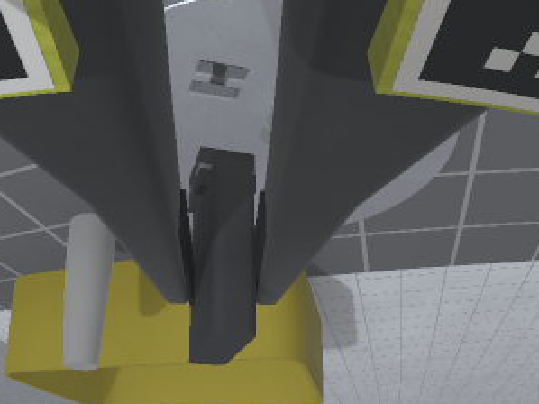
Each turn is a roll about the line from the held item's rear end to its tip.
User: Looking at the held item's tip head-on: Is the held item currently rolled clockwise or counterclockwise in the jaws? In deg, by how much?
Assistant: 14° counterclockwise
